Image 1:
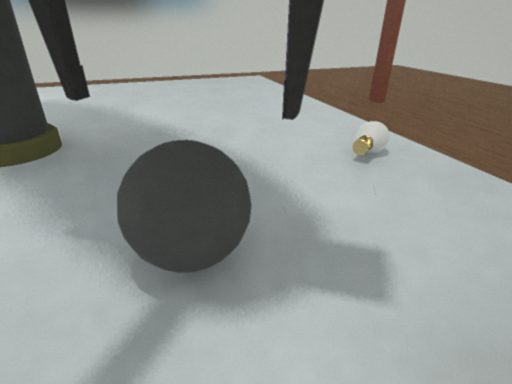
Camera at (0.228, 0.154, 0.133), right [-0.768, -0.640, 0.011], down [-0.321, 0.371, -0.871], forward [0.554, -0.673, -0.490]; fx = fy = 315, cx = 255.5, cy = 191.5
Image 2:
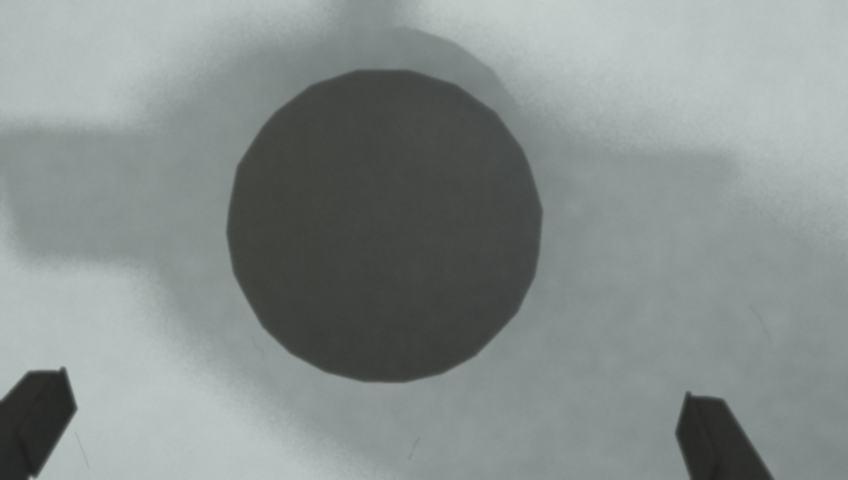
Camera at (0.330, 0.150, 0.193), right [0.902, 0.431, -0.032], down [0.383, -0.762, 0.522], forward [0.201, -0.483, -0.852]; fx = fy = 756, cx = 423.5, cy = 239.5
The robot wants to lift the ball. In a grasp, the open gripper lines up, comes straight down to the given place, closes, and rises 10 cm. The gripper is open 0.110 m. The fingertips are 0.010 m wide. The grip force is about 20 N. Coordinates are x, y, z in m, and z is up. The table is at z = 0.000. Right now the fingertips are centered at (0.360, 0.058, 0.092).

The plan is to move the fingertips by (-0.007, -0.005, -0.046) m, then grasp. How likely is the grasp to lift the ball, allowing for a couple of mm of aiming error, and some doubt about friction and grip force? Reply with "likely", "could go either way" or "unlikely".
likely
